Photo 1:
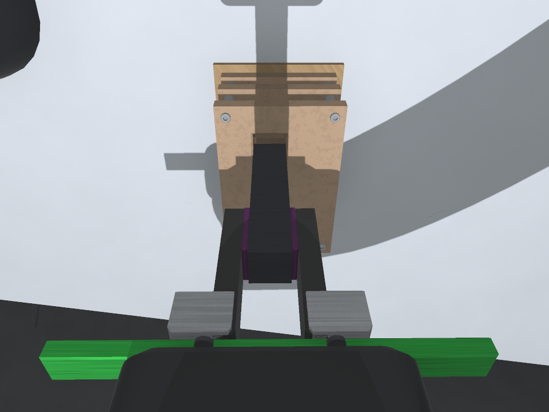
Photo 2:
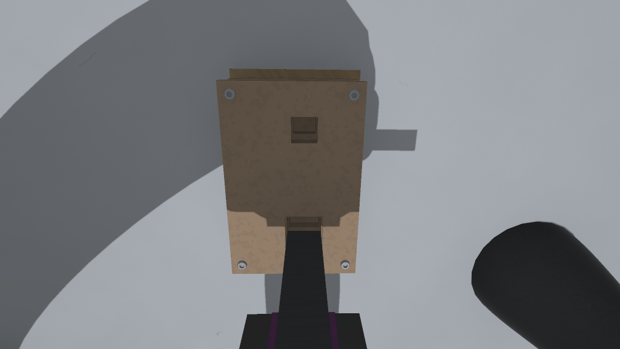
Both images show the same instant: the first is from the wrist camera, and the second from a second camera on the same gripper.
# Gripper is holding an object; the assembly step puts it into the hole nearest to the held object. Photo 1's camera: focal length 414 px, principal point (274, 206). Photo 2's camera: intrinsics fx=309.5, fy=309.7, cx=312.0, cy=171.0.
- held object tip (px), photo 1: (269, 157)
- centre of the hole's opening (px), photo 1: (269, 149)
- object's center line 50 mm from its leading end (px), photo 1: (269, 223)
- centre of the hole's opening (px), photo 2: (304, 233)
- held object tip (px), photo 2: (304, 245)
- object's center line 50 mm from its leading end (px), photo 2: (303, 333)
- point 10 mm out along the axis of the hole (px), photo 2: (304, 244)
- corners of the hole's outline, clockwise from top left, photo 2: (286, 218), (321, 218), (320, 248), (287, 248)
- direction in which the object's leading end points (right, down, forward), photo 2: [-0.02, -0.32, 0.95]
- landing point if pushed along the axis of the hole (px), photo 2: (304, 235)
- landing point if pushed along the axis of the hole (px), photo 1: (269, 147)

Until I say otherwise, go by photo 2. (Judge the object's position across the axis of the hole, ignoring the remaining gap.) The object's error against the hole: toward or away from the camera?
Away

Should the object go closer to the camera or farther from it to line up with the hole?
Closer
